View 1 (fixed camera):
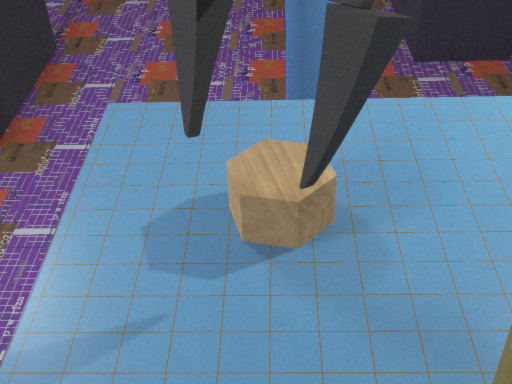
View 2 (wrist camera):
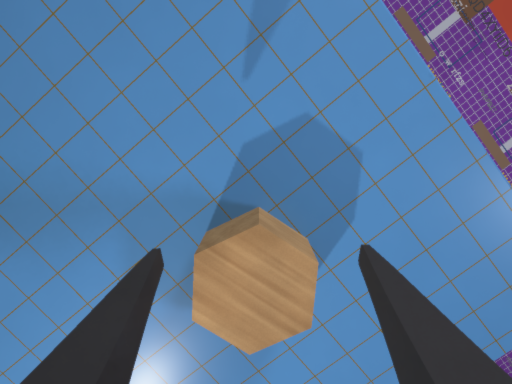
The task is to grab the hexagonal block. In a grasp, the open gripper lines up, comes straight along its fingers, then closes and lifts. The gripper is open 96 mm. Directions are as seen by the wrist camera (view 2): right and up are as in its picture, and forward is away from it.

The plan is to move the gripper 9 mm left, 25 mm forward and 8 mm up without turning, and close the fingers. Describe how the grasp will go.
It slips out as the fingers close.

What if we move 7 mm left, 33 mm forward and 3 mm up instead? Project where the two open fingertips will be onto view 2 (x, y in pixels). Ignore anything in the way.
(167, 240) and (329, 237)

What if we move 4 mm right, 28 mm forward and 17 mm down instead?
(183, 276) and (350, 273)

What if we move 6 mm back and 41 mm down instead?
(158, 345) and (363, 342)

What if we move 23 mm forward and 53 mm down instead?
(174, 342) and (346, 339)
